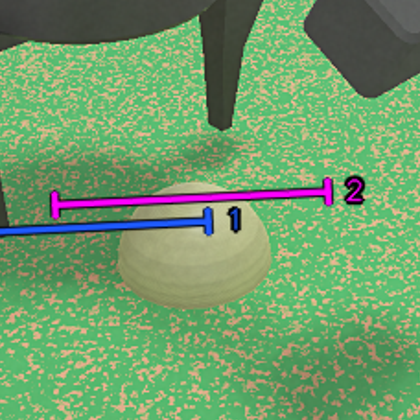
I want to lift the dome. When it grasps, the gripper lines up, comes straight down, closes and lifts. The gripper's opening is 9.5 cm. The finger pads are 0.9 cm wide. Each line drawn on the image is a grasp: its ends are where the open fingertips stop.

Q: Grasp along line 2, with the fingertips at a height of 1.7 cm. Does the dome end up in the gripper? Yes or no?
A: No
